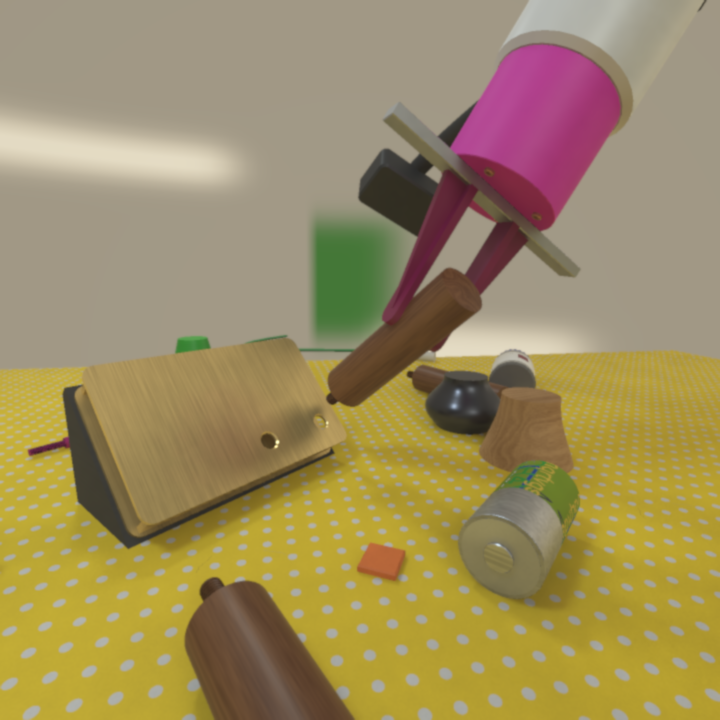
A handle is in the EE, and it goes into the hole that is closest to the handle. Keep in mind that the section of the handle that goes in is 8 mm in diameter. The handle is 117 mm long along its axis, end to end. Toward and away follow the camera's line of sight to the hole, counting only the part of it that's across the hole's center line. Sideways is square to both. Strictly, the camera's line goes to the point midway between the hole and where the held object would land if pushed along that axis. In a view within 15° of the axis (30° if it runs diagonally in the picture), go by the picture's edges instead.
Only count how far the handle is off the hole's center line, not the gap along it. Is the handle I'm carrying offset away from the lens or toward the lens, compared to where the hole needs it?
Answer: It's offset away from the lens.
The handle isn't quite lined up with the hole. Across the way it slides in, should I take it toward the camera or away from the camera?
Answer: toward
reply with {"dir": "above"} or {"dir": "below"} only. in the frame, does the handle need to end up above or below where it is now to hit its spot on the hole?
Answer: {"dir": "below"}
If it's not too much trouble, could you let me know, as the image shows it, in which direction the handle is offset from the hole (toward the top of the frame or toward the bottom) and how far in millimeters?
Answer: Toward the top of the frame, 6.2 mm
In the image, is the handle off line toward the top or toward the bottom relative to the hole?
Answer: Toward the top
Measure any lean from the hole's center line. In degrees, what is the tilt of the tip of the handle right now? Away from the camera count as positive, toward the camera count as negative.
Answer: +5°
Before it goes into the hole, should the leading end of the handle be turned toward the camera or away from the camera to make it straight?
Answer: toward
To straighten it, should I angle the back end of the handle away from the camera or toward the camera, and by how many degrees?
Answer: Away from the camera, 5 degrees
